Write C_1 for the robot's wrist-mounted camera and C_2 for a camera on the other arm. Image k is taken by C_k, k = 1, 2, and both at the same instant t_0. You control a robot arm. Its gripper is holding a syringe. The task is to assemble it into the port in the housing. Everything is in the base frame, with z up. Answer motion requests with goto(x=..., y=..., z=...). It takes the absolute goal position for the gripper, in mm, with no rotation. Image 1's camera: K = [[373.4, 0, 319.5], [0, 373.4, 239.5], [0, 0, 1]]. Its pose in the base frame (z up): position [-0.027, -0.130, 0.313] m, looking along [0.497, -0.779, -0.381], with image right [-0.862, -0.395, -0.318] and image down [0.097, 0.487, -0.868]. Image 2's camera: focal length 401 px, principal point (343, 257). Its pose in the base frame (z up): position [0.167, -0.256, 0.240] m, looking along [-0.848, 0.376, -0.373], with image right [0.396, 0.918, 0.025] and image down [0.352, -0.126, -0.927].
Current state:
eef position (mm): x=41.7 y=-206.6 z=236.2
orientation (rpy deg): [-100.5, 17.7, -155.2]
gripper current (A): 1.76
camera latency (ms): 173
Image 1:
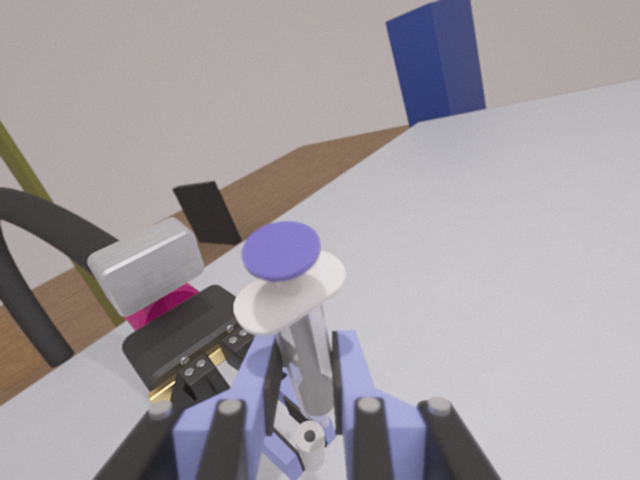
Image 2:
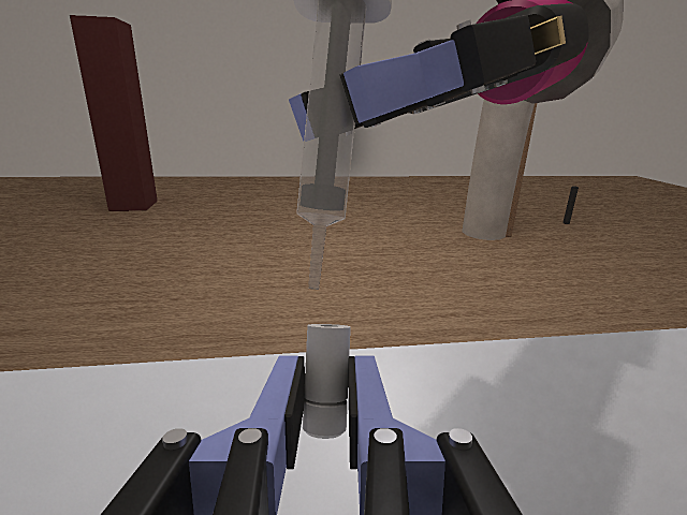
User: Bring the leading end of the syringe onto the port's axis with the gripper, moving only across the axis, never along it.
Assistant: goto(x=47.2, y=-203.0, z=237.9)
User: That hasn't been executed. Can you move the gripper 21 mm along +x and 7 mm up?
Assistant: goto(x=62.7, y=-206.6, z=243.2)
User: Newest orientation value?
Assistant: [-100.5, 17.7, -155.2]
